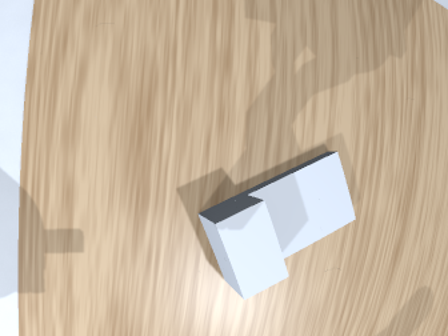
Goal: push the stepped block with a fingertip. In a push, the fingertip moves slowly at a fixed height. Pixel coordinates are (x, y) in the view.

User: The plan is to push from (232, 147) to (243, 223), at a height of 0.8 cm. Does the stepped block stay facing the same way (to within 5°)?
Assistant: No.

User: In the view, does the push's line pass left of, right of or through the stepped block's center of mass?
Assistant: Left of it

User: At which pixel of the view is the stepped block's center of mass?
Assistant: (270, 227)

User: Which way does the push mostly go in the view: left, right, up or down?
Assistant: down
